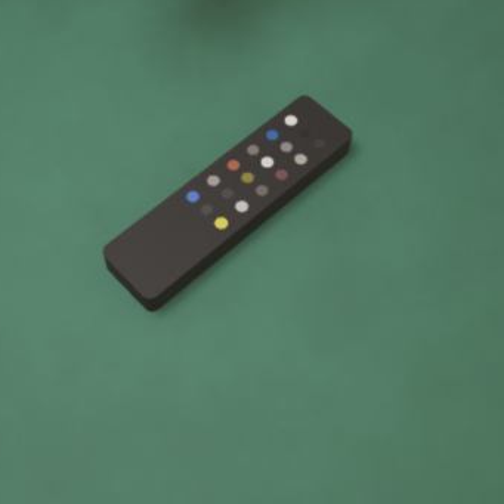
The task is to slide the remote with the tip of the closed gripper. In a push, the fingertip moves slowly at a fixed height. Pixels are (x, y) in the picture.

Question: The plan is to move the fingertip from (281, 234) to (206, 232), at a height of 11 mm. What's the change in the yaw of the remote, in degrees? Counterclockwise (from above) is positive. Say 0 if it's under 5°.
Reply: -15

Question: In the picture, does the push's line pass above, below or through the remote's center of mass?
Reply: Below it

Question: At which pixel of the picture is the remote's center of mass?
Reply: (232, 197)

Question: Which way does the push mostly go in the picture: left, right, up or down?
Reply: left
